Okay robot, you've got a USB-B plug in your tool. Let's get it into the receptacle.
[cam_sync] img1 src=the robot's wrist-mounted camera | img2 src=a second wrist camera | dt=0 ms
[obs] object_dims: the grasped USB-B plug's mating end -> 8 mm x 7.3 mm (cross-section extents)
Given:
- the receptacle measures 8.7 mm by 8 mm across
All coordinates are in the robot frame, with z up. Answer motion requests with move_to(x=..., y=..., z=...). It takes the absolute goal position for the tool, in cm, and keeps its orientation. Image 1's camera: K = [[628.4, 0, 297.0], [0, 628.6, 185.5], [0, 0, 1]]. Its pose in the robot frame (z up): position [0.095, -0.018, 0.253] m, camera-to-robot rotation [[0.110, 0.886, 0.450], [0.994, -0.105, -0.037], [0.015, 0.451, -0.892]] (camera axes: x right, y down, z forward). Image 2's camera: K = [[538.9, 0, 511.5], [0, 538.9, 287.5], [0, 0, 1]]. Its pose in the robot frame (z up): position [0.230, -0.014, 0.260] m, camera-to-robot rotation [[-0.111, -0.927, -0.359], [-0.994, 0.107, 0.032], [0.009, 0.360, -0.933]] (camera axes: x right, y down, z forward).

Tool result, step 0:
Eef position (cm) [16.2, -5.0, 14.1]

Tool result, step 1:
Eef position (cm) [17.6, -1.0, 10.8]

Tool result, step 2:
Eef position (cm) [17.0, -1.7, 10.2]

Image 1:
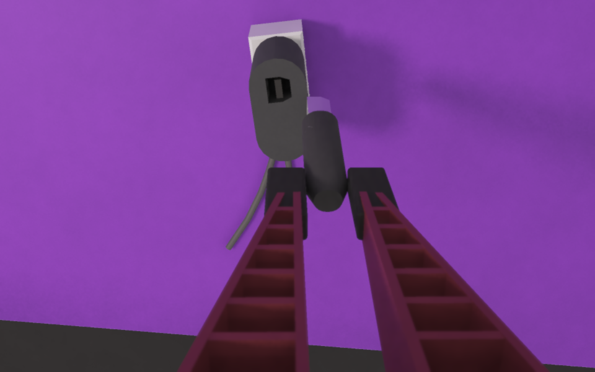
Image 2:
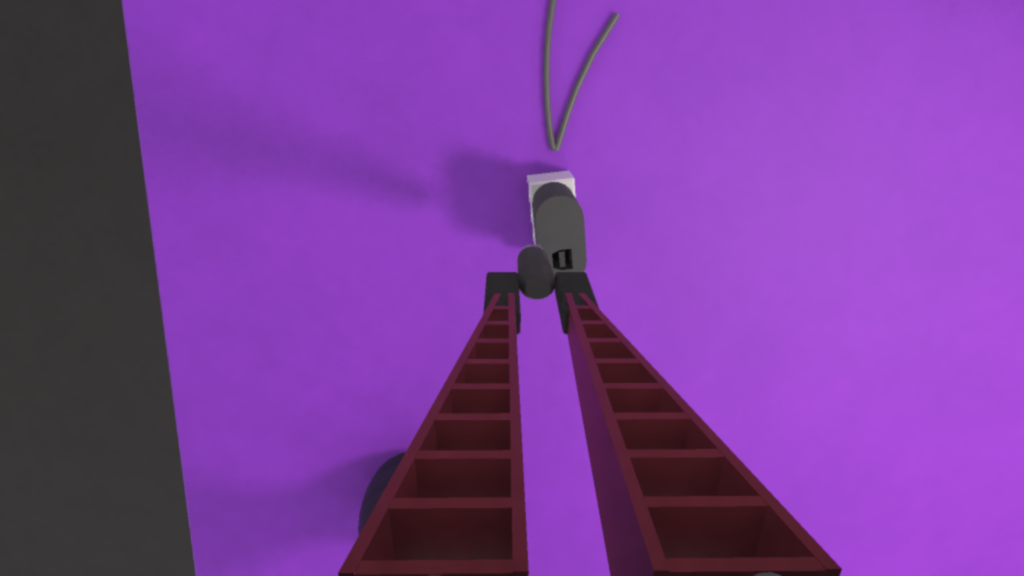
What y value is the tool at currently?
-1.7 cm

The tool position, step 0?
[16.2, -5.0, 14.1]

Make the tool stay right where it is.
move_to(x=17.0, y=-1.7, z=10.2)
